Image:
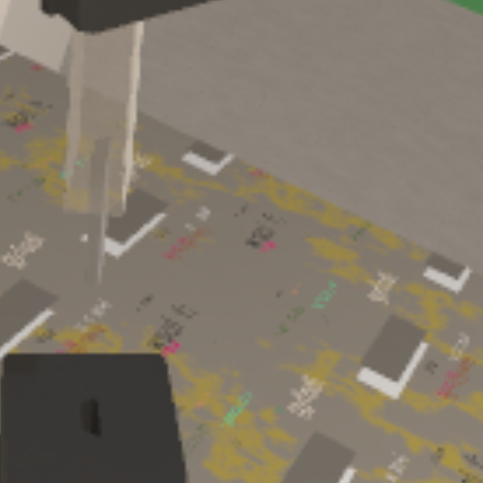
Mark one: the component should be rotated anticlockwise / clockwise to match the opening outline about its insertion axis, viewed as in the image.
anticlockwise
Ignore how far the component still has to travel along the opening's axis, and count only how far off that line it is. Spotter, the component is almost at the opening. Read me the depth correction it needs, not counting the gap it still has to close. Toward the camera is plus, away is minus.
+7.3 mm
